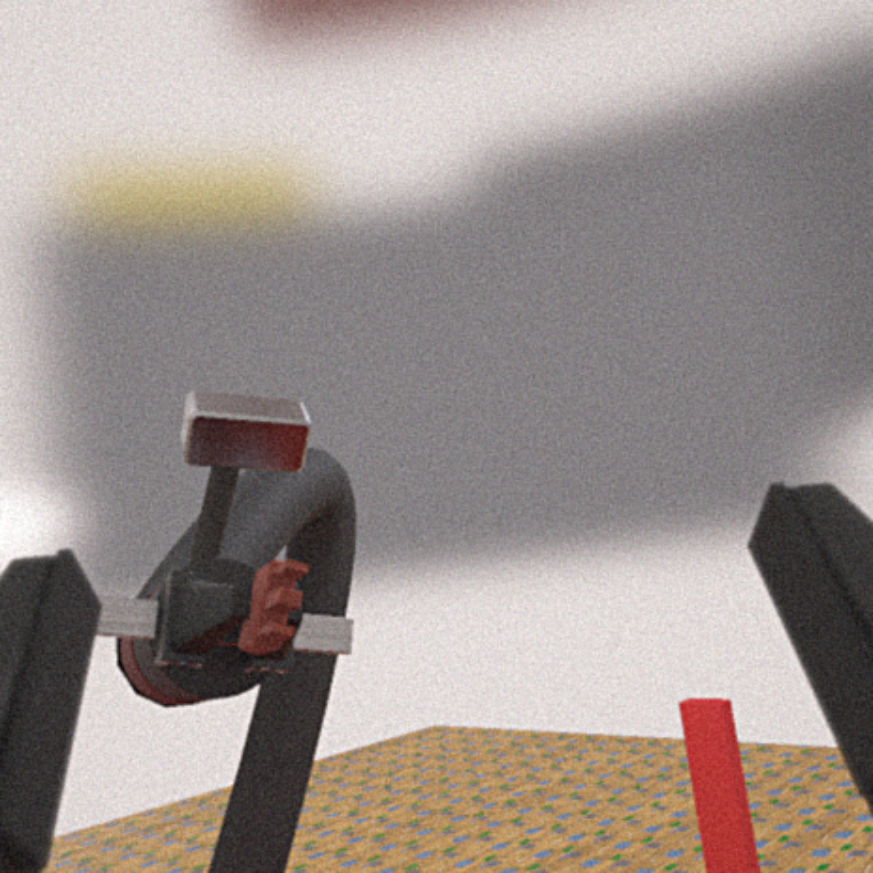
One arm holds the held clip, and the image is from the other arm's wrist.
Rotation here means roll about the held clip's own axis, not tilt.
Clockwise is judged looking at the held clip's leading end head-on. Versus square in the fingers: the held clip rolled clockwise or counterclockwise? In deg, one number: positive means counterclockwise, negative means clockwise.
-9
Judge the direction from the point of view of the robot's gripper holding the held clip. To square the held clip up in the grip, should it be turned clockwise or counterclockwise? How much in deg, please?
9 degrees clockwise
